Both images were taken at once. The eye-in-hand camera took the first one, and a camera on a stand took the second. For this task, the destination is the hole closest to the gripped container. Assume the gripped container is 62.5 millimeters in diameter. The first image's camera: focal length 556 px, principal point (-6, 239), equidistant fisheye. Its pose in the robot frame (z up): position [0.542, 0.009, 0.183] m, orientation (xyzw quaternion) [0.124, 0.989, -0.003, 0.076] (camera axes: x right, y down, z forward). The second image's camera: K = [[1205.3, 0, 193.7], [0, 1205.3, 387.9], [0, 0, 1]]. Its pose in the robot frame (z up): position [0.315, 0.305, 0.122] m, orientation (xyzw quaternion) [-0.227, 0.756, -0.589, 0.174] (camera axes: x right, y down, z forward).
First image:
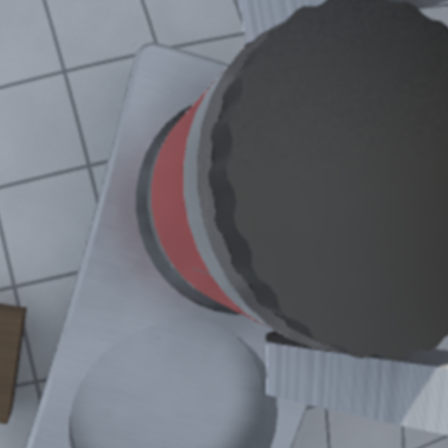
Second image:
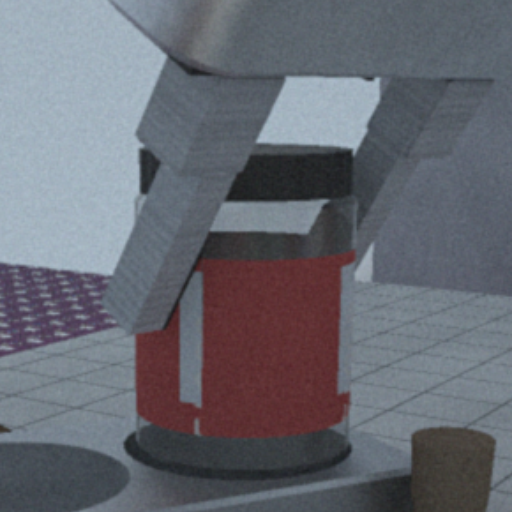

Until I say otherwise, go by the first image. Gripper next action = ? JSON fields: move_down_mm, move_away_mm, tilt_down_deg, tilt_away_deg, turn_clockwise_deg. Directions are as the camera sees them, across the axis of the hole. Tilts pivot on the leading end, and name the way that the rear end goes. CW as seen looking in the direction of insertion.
{"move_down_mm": 0.7, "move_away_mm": -1.1, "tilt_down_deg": 0, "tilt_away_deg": 0, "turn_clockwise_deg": 0}
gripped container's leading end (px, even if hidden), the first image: (247, 200)
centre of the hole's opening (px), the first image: (244, 203)
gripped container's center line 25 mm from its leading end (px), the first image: (274, 194)
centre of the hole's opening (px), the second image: (237, 443)
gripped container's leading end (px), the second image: (242, 443)
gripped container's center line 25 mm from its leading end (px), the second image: (243, 360)
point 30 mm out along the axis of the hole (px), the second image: (238, 344)
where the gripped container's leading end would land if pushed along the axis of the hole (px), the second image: (241, 444)
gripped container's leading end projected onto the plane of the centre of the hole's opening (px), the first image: (246, 200)

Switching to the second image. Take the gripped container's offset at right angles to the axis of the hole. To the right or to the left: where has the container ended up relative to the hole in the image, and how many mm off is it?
To the right, 1.3 mm
